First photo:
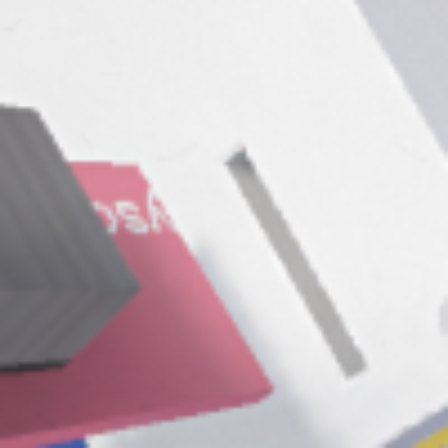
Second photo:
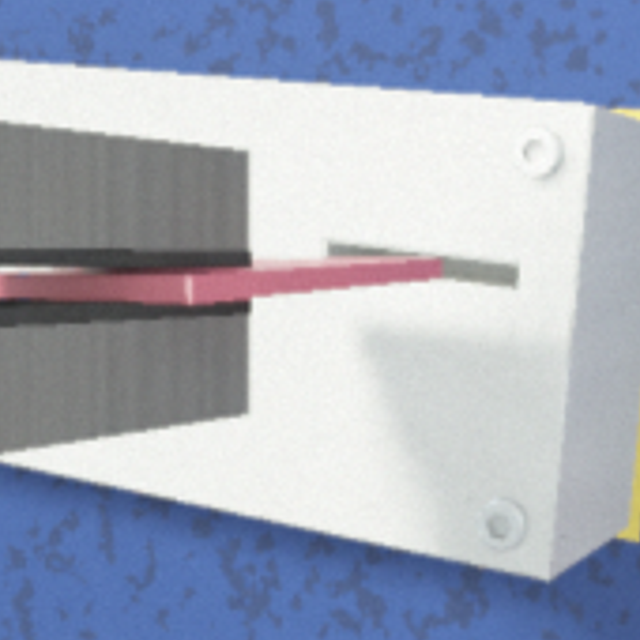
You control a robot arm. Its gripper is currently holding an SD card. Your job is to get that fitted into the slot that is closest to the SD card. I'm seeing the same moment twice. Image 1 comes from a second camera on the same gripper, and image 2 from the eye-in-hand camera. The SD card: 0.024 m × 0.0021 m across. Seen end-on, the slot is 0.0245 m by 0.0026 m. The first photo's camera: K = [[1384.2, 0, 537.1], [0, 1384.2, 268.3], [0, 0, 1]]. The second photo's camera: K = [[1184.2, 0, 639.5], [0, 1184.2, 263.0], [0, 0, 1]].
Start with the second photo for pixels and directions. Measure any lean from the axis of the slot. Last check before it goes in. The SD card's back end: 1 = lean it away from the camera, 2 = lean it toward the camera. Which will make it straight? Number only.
2
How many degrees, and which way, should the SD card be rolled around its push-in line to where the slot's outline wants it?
6° clockwise.
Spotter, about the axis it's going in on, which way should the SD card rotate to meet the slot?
Clockwise
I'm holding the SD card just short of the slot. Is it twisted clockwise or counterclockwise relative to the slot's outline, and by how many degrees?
Counterclockwise, 6 degrees.
